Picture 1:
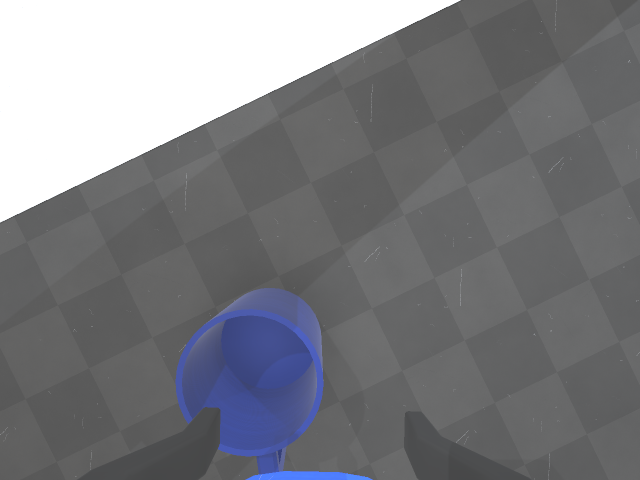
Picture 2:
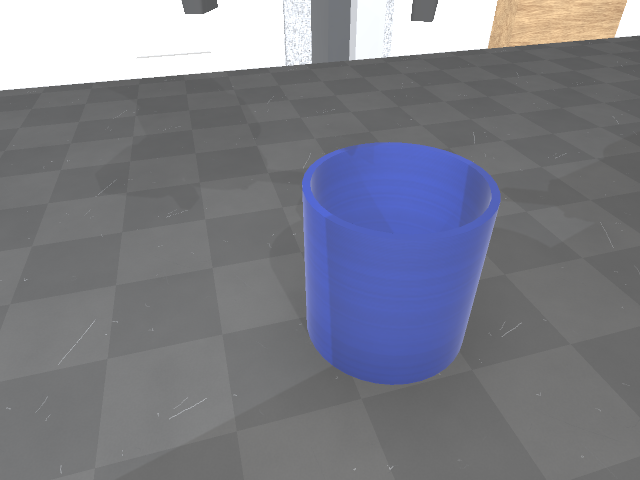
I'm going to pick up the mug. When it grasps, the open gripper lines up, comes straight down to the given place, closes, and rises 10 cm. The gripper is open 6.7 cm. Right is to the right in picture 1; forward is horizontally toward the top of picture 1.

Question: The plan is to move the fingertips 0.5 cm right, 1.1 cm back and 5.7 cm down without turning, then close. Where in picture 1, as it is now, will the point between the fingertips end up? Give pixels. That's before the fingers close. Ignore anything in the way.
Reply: [323, 390]

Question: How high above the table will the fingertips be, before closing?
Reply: 9.1 cm

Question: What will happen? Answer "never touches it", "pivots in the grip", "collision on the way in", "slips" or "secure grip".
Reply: never touches it
